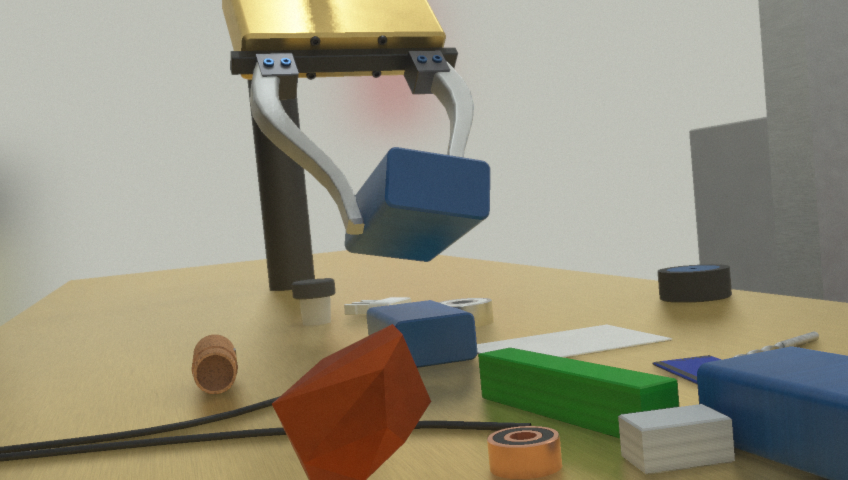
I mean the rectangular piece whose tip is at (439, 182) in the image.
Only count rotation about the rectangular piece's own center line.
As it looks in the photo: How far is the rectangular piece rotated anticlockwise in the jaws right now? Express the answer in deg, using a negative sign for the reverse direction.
-13
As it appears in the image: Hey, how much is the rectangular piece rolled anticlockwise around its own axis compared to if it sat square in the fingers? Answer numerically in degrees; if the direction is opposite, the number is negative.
-13
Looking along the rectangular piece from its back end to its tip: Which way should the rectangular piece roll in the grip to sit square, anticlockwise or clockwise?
Clockwise
